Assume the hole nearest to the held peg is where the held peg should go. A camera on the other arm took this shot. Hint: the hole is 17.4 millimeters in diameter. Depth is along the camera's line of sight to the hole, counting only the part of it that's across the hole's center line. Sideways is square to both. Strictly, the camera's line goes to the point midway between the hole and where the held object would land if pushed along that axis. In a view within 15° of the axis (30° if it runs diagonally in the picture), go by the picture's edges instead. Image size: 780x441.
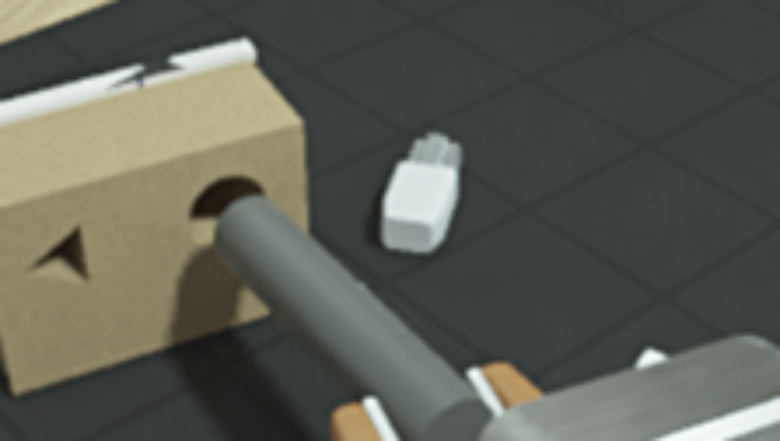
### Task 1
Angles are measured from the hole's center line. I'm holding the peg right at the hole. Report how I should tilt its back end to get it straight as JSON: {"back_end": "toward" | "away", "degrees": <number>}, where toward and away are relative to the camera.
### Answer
{"back_end": "away", "degrees": 2}

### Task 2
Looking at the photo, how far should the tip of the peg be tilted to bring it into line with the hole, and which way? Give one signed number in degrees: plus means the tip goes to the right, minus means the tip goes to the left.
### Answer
6°

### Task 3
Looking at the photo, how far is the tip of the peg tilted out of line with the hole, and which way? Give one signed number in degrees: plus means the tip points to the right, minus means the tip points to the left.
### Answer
-6°

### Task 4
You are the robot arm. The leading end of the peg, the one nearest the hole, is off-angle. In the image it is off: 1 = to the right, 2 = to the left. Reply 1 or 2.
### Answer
2
